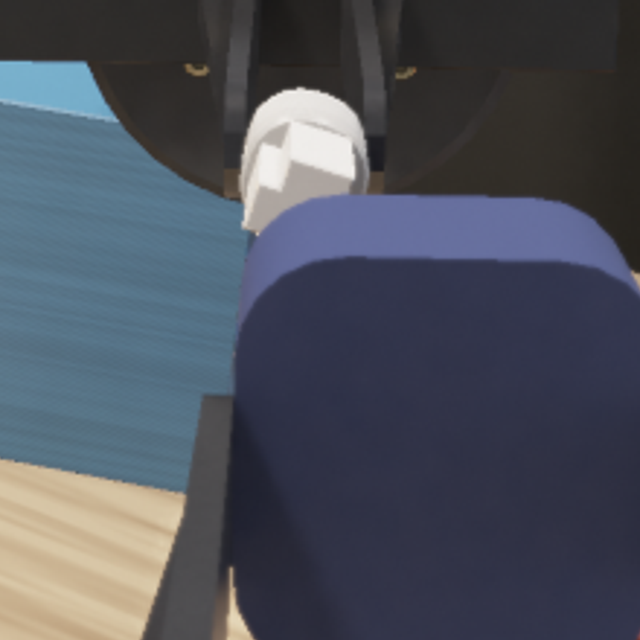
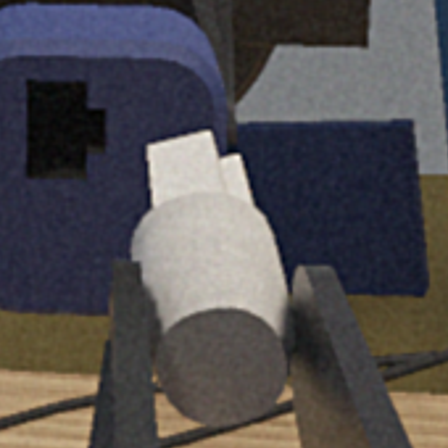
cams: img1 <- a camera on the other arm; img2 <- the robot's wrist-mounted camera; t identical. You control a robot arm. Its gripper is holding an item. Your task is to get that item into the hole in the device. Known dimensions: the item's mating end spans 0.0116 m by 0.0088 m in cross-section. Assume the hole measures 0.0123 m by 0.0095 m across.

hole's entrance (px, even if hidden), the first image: [476, 311]
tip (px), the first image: [304, 222]
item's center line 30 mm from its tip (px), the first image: [304, 144]
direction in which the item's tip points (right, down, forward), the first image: [-0.04, 0.14, -0.99]
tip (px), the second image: [193, 188]
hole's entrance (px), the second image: [56, 130]
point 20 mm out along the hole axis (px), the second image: [53, 197]
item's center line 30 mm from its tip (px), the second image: [217, 341]
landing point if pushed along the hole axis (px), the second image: [180, 125]
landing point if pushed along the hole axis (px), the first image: [306, 296]
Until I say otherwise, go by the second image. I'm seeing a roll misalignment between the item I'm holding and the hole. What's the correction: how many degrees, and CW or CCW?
17° CW
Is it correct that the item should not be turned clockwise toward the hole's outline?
No
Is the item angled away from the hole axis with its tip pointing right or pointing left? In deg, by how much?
right, 1°
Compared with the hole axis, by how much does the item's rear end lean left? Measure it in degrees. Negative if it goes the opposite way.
1
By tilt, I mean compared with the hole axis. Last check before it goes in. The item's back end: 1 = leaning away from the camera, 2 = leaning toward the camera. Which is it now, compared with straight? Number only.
1
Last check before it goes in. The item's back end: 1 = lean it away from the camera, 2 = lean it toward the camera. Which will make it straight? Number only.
2
